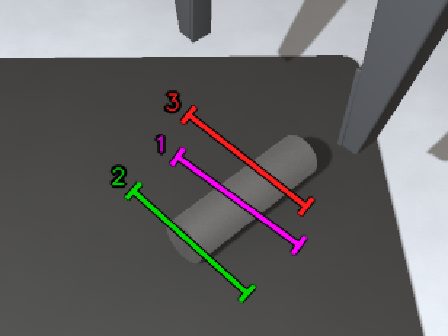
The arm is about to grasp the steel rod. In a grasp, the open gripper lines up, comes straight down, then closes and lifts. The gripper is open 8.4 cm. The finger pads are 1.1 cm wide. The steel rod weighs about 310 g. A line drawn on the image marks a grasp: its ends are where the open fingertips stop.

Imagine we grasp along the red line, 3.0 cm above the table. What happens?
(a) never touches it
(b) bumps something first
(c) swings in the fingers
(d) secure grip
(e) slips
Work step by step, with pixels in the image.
Open fingertips: [188, 114] and [306, 206]
Way in: clear.
Between the pads: nothing. They close 0.6 cm short of it.
Answer: a
